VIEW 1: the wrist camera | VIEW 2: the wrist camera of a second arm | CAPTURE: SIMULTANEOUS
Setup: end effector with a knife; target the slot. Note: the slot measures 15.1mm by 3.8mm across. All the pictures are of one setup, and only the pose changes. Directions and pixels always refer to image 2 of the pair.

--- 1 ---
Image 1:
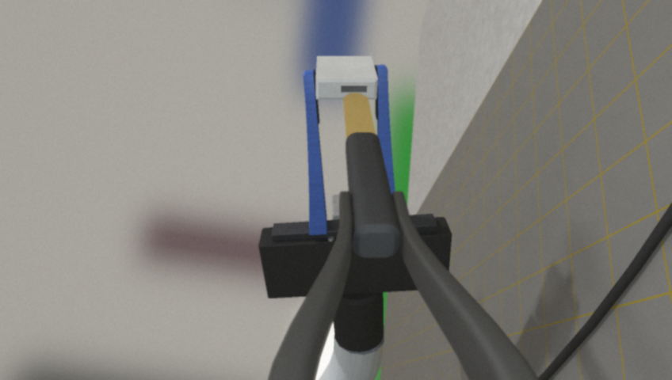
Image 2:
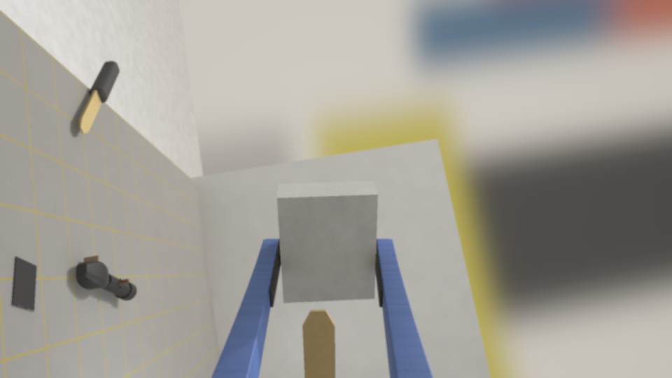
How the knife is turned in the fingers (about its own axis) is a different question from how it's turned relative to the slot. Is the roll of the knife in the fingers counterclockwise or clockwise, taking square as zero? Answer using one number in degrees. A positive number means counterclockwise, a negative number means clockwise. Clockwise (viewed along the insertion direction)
0
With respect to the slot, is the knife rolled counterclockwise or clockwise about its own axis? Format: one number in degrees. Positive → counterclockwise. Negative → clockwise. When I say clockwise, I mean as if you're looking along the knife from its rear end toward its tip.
0
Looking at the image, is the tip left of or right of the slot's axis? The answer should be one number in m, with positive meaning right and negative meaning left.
0.0000
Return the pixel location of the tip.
[318, 310]
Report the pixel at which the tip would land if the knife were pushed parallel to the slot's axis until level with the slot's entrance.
[317, 294]

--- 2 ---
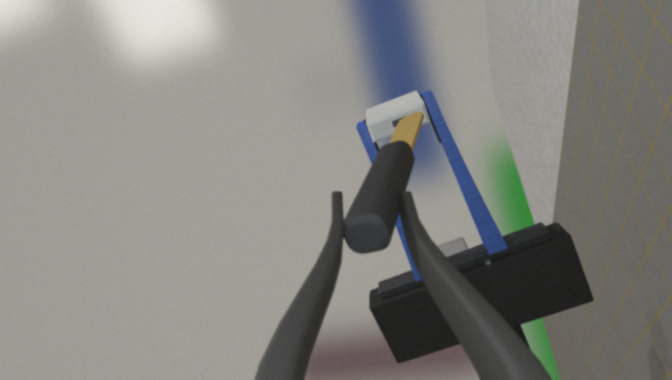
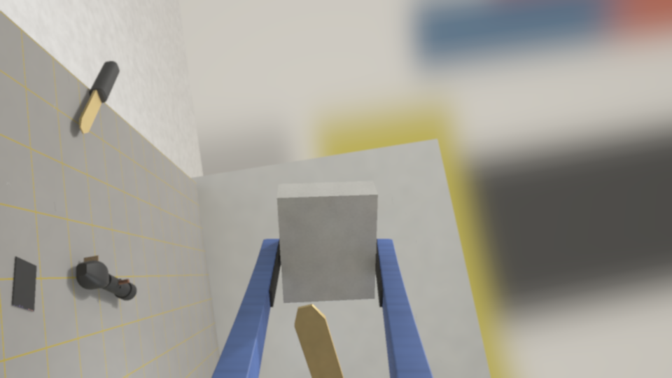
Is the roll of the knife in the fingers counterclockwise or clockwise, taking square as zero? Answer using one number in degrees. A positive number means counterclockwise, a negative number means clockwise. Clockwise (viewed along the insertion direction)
24
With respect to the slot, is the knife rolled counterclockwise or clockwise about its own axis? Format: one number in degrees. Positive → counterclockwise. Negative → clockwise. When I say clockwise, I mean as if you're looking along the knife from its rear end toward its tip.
1
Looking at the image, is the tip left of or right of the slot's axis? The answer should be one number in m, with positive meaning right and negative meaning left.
-0.0055
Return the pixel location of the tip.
[304, 306]
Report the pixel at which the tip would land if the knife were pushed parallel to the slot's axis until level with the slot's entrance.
[304, 290]

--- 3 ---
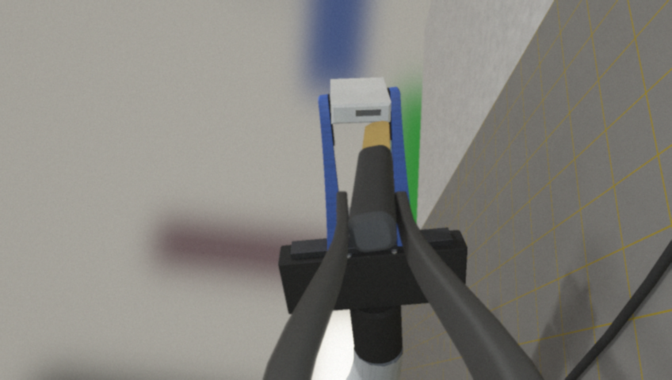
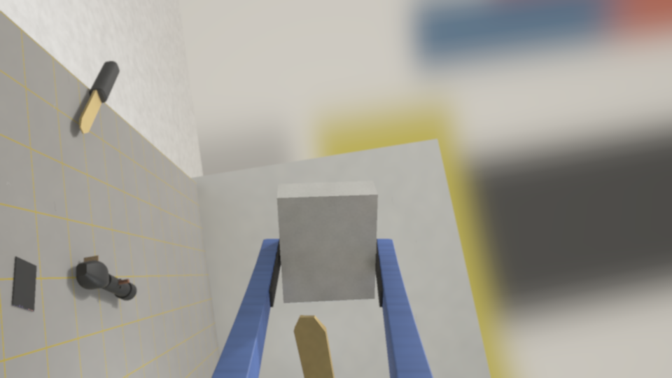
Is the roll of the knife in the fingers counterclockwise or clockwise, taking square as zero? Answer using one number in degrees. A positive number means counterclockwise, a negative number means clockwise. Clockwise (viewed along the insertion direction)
13
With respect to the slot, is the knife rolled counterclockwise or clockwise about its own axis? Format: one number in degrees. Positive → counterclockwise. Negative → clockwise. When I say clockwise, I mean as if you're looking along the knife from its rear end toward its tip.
12
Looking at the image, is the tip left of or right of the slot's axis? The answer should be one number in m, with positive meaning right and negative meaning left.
-0.0046
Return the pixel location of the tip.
[307, 316]
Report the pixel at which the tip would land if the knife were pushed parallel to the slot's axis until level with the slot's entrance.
[306, 298]
